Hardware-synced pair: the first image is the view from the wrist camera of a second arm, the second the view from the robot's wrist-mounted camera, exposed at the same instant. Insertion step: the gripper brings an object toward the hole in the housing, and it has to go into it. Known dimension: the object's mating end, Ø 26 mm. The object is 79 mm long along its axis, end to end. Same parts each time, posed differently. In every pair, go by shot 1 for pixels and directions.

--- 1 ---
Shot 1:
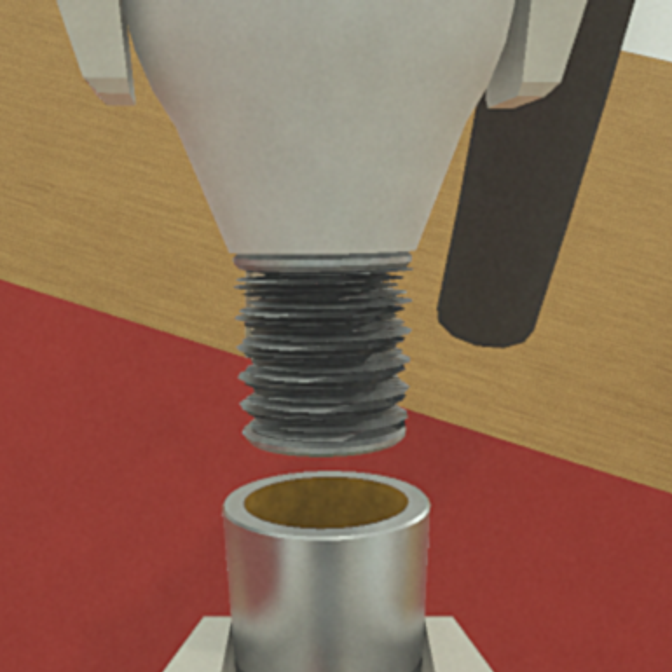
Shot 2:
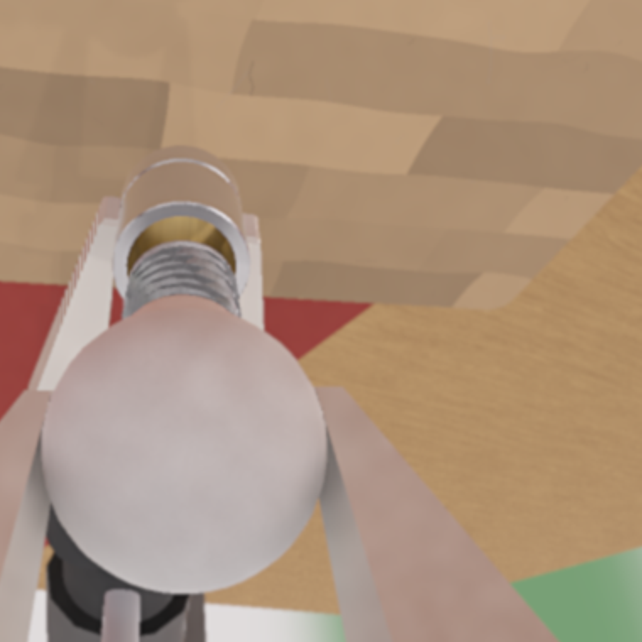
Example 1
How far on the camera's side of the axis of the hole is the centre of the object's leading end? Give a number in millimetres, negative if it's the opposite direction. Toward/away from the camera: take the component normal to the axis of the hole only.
0
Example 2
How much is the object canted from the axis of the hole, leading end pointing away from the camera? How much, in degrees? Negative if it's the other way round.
0.0
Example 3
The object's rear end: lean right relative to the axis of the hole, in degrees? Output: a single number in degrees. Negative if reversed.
0.0
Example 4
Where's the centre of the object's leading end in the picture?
(325, 436)
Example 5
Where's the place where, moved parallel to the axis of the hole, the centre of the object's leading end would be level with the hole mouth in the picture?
(326, 500)
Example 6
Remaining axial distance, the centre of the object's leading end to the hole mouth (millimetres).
10 mm

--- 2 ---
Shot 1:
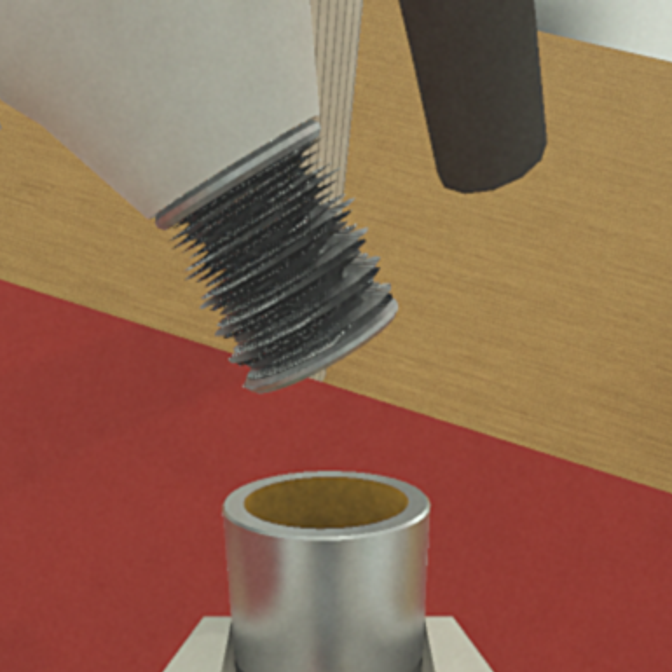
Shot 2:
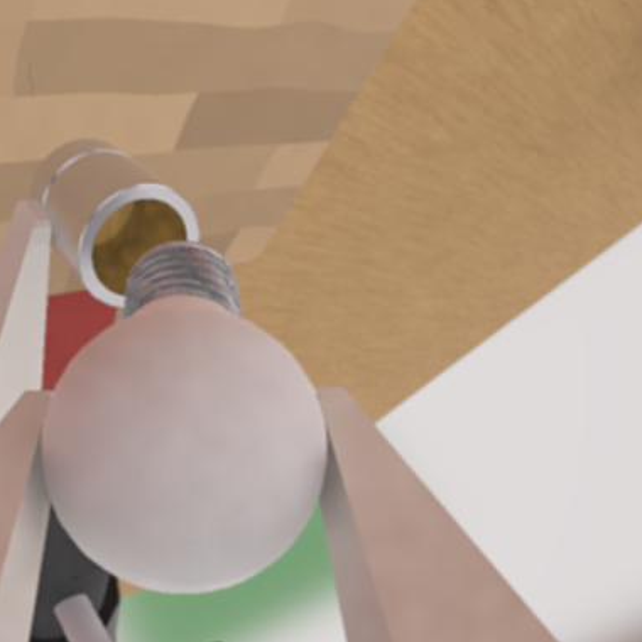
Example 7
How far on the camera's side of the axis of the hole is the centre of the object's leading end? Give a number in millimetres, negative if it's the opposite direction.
0
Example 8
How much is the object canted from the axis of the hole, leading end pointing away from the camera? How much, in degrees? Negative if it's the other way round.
4.0
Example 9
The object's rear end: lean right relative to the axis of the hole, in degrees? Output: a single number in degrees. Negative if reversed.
-26.5
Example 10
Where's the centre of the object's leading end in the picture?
(323, 350)
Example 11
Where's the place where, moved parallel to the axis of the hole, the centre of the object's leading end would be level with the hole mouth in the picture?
(325, 500)
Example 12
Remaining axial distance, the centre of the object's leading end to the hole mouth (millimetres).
23 mm

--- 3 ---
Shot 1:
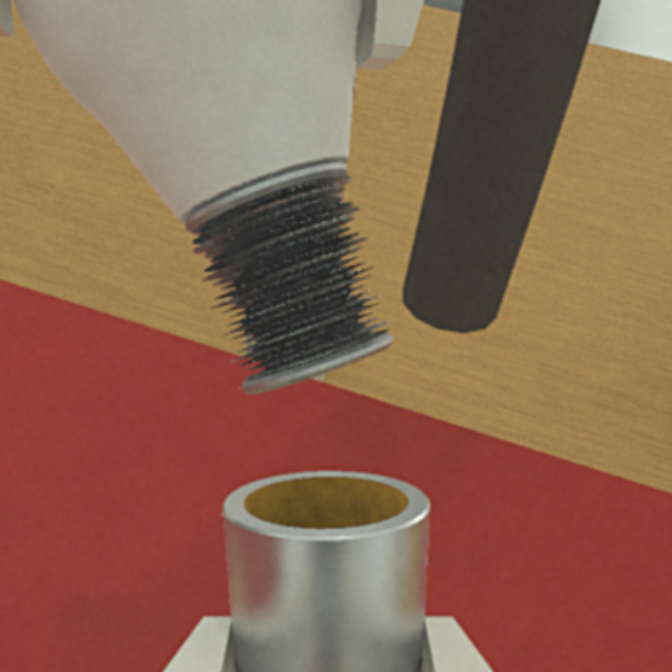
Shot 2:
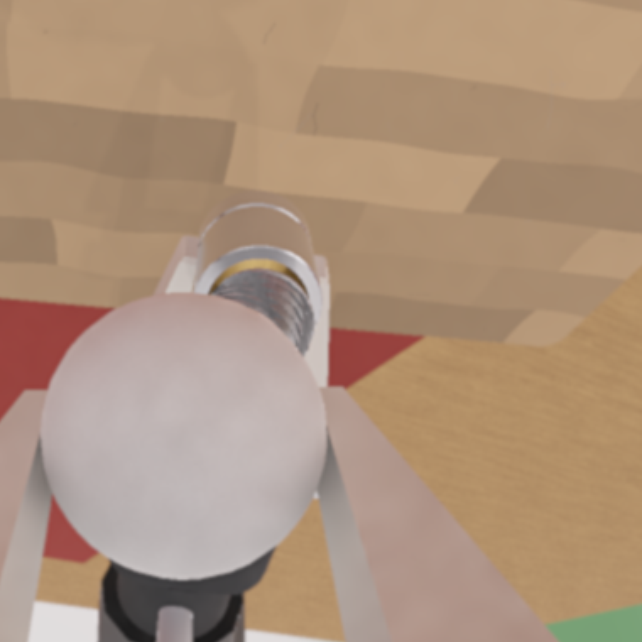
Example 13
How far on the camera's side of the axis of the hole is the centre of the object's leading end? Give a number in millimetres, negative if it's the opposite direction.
-7
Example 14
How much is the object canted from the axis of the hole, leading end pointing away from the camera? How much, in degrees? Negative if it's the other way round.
-5.3
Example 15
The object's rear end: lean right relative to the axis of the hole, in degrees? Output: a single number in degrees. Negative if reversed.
-17.0
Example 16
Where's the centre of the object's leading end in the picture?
(318, 369)
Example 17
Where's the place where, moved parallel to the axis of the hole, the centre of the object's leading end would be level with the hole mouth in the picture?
(320, 487)
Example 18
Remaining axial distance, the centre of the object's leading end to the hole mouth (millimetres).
19 mm

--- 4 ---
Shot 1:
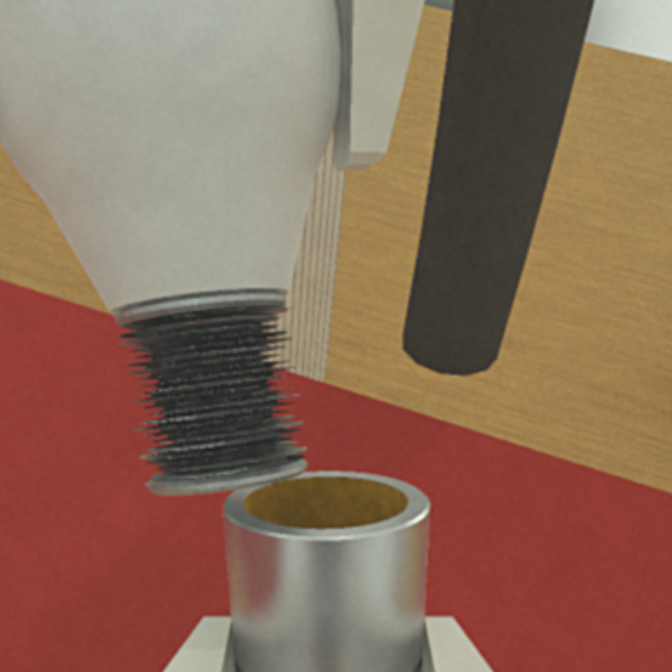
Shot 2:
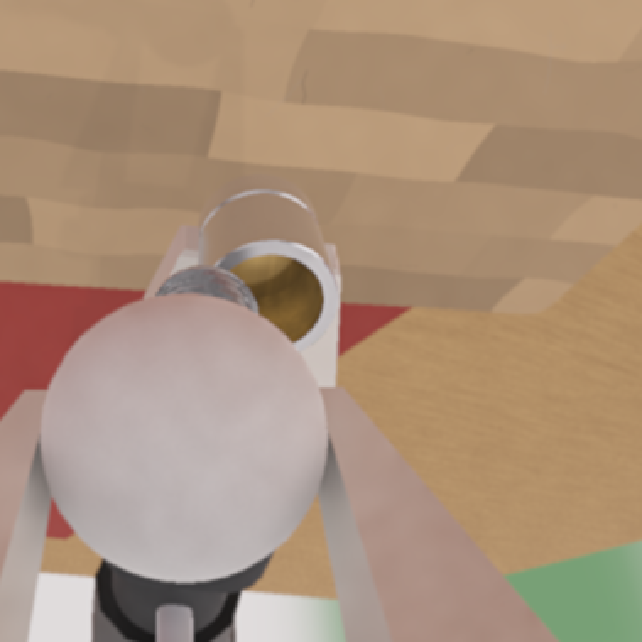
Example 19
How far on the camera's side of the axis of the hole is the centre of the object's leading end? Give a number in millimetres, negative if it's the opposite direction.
2
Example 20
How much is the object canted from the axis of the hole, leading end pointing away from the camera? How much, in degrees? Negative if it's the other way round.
-10.1
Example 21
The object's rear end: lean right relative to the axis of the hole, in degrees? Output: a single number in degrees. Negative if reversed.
-5.5
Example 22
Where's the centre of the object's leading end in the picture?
(229, 481)
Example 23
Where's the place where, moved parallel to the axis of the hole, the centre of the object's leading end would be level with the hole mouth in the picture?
(230, 506)
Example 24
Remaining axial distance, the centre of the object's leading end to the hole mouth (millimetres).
4 mm

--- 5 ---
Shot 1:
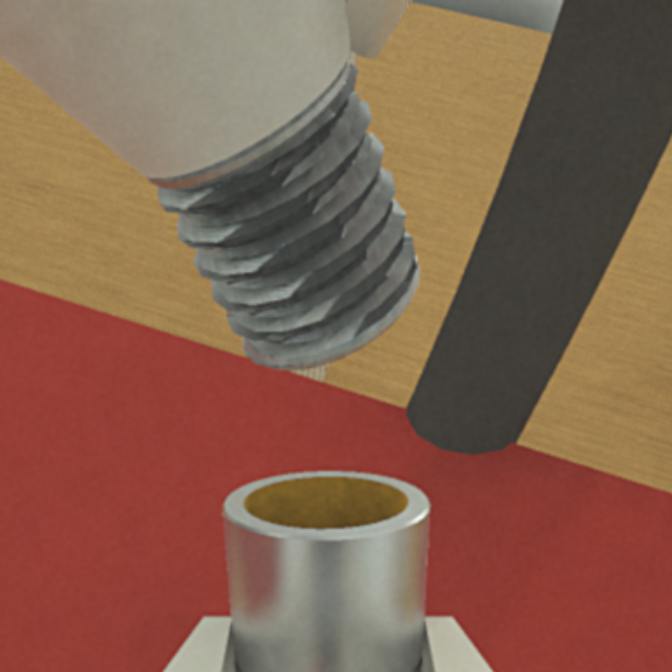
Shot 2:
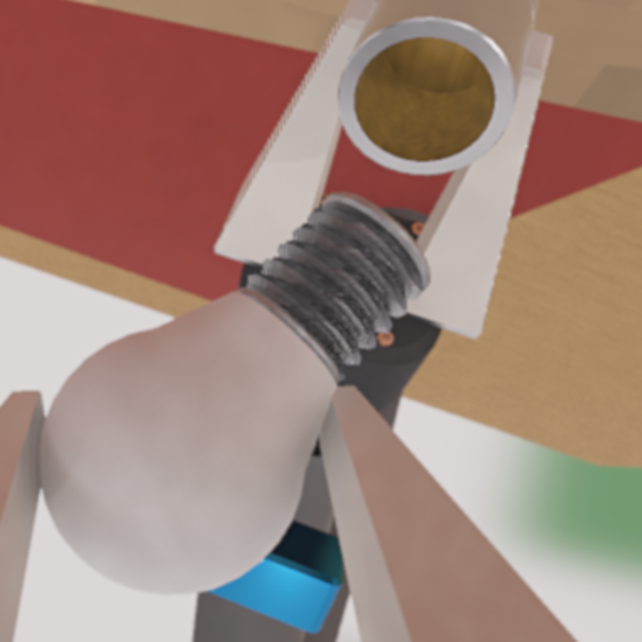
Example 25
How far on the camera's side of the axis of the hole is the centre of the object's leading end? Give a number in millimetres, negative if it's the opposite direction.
10
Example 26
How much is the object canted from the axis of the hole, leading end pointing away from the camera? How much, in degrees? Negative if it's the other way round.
26.1
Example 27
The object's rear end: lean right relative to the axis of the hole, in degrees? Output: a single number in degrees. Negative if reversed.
-22.3
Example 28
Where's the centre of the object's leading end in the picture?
(331, 308)
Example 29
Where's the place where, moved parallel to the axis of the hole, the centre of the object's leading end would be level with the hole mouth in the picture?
(333, 520)
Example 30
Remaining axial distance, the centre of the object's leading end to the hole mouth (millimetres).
30 mm
